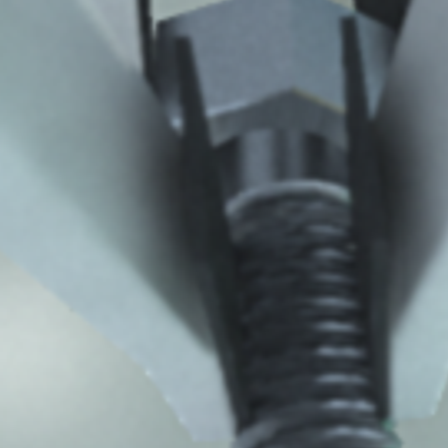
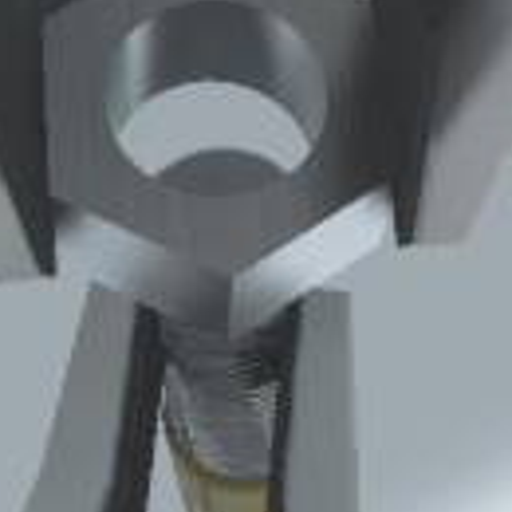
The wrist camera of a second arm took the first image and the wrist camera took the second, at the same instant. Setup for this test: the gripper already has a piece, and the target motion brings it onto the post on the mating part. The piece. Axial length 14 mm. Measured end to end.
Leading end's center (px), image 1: (275, 176)
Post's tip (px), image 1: (288, 218)
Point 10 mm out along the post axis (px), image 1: (278, 134)
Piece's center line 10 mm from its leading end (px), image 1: (271, 98)
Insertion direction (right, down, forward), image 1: [0.09, 0.88, -0.47]
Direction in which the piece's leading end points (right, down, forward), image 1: [0.02, 0.86, -0.52]
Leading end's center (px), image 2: (211, 171)
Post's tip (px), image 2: (221, 228)
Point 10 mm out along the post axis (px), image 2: (216, 184)
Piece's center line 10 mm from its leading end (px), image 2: (214, 116)
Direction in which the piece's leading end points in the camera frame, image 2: [0.01, 0.49, 0.87]
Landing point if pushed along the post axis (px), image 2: (215, 200)
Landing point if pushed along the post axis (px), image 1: (281, 231)
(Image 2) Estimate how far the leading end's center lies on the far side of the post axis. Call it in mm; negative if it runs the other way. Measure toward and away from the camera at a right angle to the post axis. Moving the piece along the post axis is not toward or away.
2.6
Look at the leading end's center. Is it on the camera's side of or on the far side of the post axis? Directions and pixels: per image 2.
Far side
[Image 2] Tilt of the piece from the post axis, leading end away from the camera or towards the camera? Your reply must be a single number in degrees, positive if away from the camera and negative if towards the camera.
-2
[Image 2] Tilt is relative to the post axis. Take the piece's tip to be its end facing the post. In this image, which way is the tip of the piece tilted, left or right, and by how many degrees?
Left, 4 degrees
